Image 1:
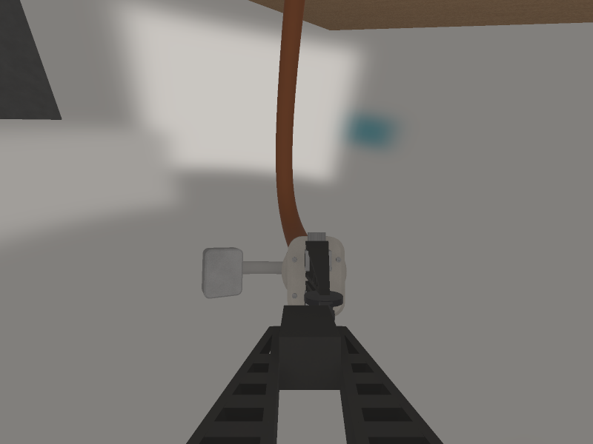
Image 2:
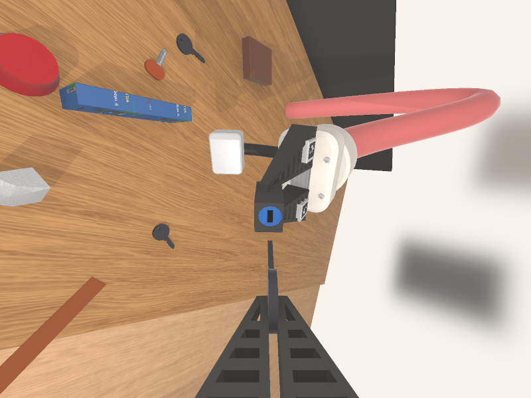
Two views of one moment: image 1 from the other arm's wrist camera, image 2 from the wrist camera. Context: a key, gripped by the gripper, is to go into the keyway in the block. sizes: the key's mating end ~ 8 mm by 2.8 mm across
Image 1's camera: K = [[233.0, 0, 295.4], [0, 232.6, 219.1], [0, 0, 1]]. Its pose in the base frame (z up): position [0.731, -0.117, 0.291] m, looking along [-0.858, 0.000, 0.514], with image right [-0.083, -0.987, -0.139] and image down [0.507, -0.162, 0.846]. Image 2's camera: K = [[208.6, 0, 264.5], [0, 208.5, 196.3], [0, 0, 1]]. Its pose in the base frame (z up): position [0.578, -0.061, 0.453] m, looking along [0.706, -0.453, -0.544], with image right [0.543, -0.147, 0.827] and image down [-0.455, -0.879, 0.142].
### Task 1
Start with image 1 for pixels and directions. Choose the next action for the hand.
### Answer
Move the key 14 mm left and 3 mm closer to the camera. Then slide it straight in.
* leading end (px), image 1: (332,320)
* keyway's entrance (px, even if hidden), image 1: (302,325)
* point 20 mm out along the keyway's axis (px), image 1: (301,310)
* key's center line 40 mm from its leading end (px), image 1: (323,297)
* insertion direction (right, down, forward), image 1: [0.00, -0.03, -1.00]
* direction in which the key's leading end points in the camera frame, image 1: [-0.01, -0.05, -1.00]
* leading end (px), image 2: (269,242)
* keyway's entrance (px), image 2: (270,216)
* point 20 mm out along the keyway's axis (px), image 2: (270,237)
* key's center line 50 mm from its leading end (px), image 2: (273,326)
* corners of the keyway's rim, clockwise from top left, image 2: (267,210), (273,210), (272,222), (267,222)
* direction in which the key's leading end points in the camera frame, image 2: [-0.01, -0.47, 0.88]
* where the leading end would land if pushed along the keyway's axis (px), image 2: (269,236)
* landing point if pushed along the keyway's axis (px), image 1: (333,325)
